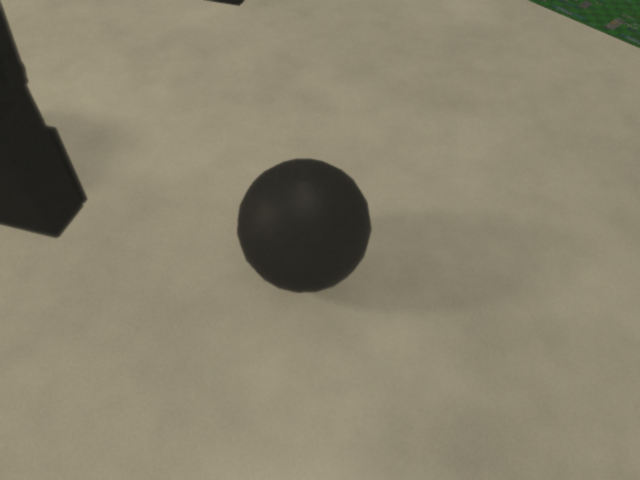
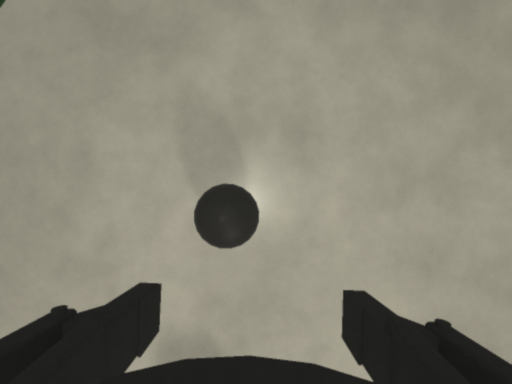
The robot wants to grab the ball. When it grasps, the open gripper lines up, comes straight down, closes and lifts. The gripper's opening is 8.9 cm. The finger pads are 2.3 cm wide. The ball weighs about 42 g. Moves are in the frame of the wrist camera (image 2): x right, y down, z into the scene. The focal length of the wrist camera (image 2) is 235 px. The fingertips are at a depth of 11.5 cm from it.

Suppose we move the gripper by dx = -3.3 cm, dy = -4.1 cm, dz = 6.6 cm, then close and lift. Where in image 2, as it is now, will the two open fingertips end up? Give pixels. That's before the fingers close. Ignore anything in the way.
(152, 212) and (267, 216)

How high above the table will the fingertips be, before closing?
3.2 cm

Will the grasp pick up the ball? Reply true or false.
true

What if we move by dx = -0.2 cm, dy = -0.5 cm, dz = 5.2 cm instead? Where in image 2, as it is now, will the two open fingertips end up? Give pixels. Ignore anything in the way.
(188, 263) and (313, 268)

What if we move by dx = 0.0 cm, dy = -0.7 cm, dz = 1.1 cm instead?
(168, 283) and (334, 289)
